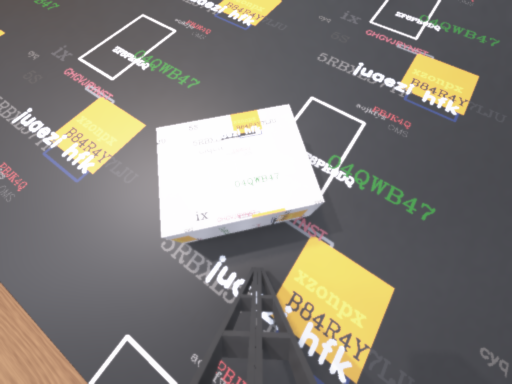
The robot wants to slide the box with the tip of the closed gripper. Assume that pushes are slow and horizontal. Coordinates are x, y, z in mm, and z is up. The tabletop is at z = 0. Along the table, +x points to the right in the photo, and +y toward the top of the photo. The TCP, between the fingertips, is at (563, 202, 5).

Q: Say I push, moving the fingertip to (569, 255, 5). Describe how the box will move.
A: It slides, and turns counterclockwise by about 15° (seen from above).
